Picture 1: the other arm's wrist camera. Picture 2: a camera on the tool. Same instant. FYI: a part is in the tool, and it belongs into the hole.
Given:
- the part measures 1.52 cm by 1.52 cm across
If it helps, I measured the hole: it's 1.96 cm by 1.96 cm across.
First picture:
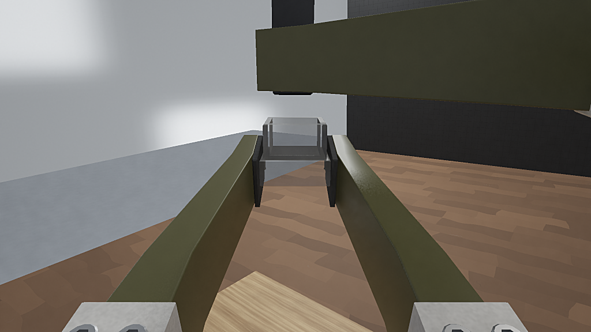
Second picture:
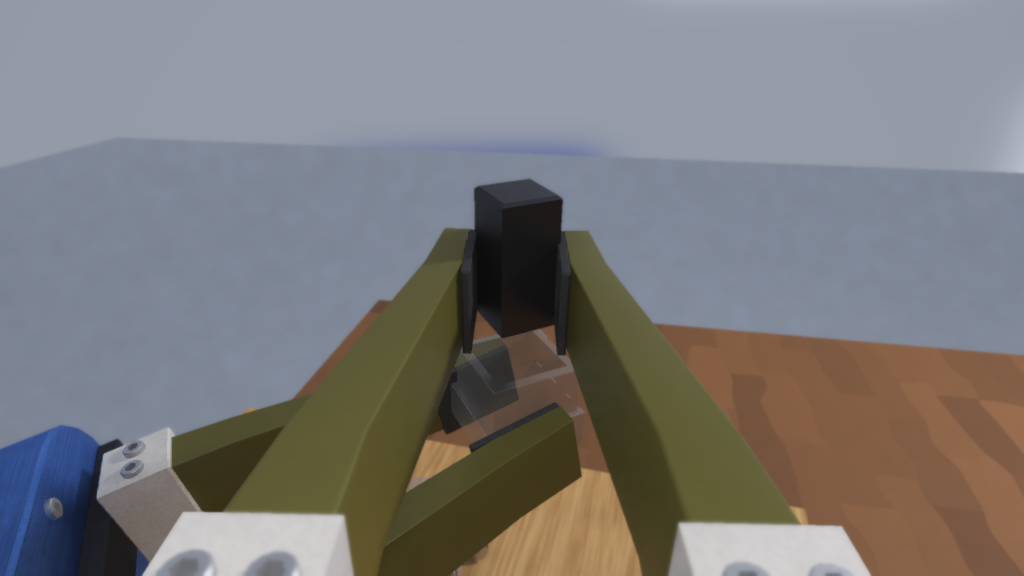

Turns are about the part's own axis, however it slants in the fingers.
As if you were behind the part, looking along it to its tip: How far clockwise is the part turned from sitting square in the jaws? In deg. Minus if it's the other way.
-27
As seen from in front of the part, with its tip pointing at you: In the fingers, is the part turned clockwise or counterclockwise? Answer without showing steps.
Clockwise
